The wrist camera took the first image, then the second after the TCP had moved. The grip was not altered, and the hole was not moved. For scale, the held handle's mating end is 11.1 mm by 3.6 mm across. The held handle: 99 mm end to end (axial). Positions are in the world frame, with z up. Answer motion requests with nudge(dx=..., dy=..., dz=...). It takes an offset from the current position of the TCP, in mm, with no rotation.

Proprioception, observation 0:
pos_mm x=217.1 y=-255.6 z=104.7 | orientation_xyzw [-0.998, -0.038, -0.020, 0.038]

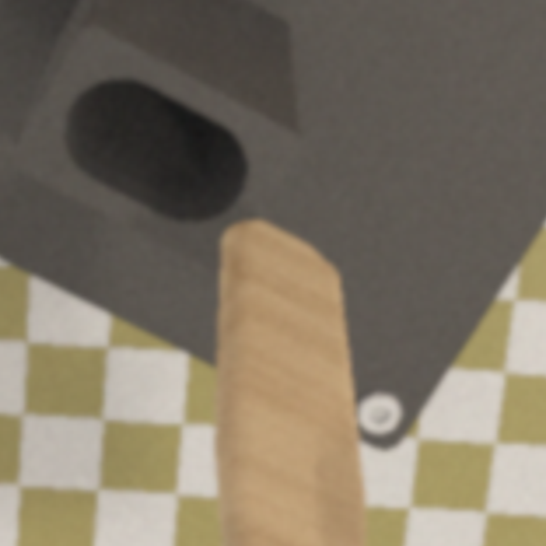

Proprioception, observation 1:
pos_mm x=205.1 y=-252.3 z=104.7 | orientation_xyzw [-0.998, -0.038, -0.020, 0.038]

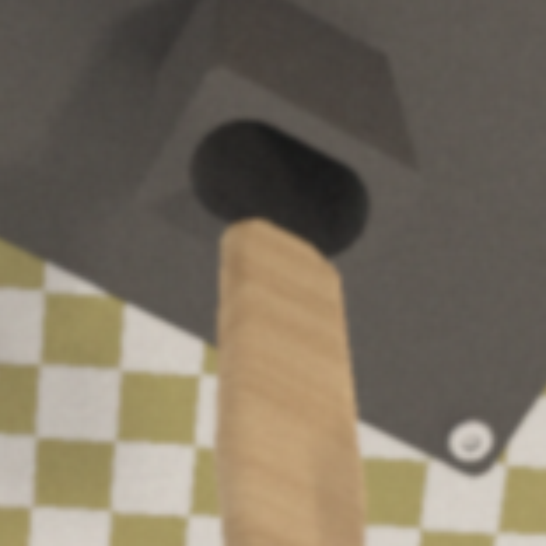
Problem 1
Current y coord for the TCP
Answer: -252.3 mm
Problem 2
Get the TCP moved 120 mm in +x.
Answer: nudge(dx=120.0, dy=0.0, dz=0.0)
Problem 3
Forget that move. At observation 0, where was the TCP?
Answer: x=217.1 y=-255.6 z=104.7
